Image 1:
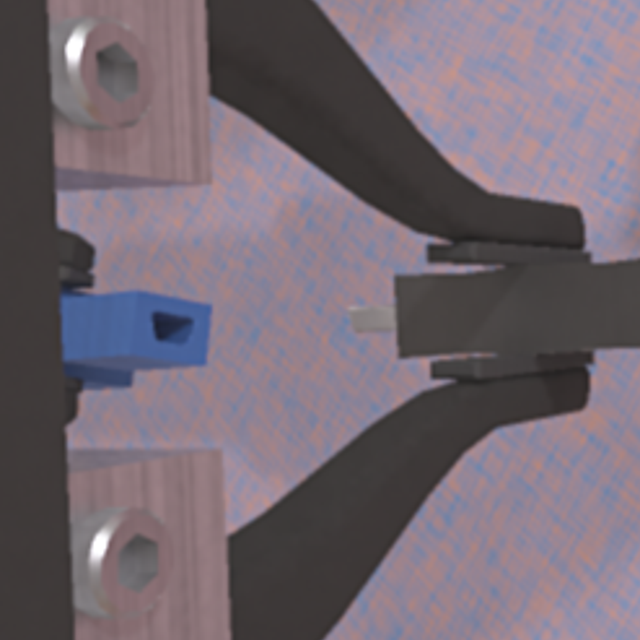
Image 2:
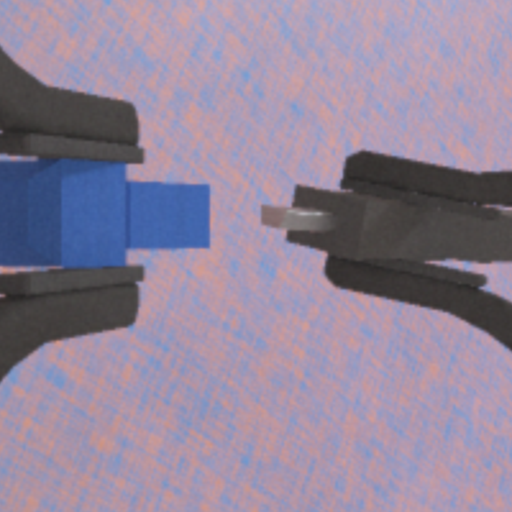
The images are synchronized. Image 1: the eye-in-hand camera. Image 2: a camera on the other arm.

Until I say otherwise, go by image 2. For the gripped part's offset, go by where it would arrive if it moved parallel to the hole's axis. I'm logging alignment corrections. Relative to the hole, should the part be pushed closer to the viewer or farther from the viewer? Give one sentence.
It should be pushed closer to the viewer.
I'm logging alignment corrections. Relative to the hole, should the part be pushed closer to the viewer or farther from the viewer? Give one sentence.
It should be pushed closer to the viewer.
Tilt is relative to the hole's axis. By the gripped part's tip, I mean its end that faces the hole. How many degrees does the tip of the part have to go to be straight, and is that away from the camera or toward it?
2.4°, toward the camera
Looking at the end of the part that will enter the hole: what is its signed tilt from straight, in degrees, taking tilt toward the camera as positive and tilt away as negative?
-2.4°
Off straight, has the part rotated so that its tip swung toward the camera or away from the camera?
Away from the camera
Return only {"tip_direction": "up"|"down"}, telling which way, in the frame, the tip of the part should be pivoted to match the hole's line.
{"tip_direction": "down"}
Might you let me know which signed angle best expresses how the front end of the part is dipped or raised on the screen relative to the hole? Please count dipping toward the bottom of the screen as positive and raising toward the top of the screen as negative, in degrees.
-1.9°
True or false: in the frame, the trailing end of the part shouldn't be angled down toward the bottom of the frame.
True
